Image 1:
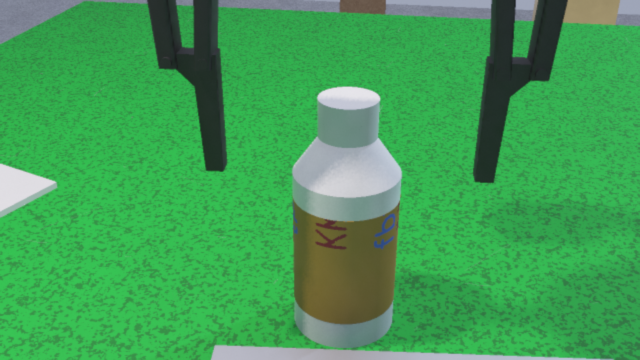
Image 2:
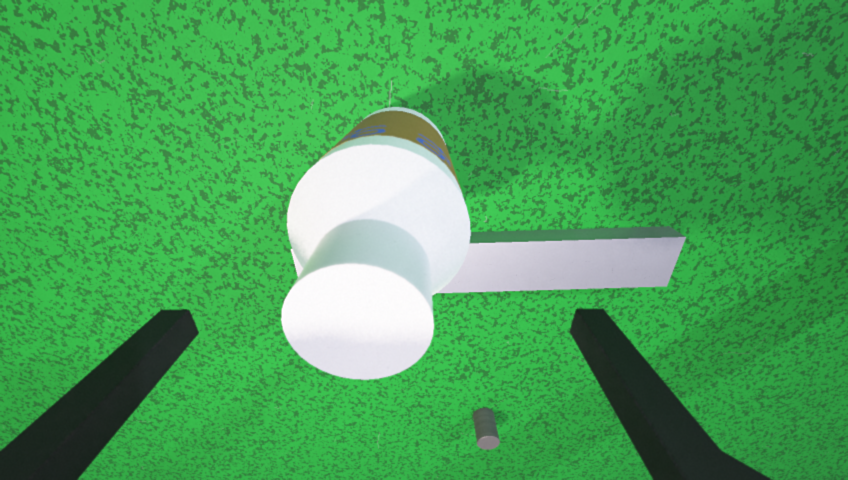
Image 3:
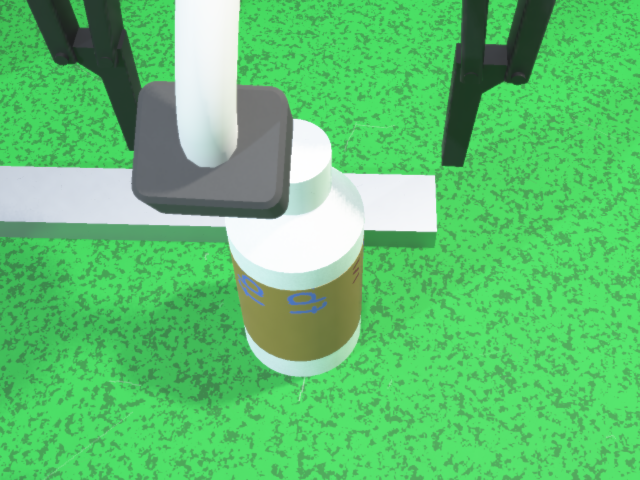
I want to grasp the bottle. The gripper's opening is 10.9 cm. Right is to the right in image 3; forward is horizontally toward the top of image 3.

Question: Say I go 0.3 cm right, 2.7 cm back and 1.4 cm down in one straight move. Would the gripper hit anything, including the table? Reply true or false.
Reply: false
